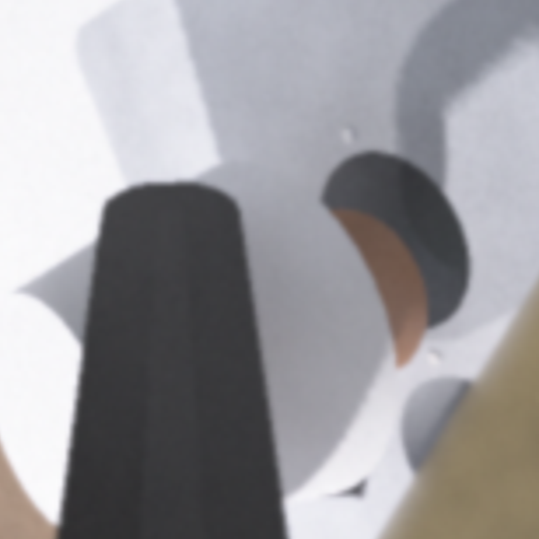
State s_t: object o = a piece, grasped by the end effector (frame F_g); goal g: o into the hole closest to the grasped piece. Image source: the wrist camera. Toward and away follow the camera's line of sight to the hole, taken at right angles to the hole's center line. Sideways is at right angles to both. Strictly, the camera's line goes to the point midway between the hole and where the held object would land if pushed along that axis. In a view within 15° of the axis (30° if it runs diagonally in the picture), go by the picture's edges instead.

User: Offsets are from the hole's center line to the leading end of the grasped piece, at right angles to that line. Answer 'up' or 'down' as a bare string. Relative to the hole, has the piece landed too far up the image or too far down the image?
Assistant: down
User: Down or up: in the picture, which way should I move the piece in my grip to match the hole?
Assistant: up
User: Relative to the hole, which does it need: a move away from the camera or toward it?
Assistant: toward
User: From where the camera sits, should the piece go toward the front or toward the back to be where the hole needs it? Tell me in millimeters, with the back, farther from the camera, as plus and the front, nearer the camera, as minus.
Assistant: -6 mm
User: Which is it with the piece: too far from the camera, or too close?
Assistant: Too far from the camera, 6 mm.
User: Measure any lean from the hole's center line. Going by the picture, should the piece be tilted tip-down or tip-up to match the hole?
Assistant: tip-up
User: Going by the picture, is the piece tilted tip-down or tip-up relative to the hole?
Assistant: tip-down
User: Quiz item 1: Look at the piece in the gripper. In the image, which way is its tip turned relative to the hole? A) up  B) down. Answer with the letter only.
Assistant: B
